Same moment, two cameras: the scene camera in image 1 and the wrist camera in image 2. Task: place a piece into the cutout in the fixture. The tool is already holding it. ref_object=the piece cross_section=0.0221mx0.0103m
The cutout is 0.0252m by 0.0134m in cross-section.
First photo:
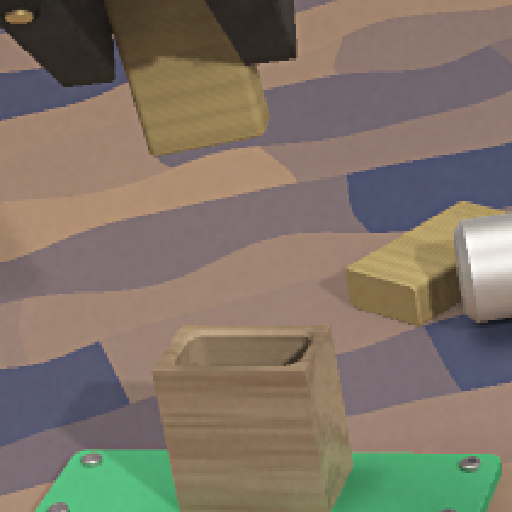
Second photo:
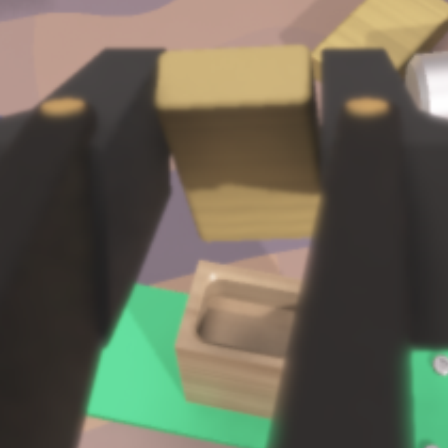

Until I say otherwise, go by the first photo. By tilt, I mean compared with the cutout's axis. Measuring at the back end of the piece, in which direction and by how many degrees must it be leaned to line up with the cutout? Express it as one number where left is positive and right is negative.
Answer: -6°
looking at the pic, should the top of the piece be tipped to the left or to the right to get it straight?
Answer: right
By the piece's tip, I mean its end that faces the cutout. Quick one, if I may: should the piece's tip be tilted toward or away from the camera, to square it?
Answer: Away
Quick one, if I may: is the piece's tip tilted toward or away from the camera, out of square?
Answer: Toward
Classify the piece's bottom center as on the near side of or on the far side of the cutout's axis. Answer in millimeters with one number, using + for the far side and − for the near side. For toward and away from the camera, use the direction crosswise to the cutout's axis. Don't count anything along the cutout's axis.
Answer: -0.5
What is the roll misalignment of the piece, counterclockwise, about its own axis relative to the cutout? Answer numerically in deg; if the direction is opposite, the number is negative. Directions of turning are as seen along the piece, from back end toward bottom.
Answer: +11
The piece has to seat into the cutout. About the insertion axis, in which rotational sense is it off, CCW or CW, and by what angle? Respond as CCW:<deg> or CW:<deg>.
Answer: CCW:11
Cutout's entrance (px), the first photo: [241, 347]
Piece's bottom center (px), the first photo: [210, 137]
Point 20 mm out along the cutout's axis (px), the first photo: [224, 253]
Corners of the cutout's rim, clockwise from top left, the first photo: [190, 331], [313, 331], [294, 364], [169, 364]
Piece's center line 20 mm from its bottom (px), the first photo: [181, 34]
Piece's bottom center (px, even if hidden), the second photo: [264, 213]
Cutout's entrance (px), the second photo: [260, 316]
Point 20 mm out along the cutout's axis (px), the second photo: [258, 272]
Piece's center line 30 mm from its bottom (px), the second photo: [241, 113]
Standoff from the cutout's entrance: 43.5 mm
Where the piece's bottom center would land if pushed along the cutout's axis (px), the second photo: [267, 317]
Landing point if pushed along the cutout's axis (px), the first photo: [248, 347]
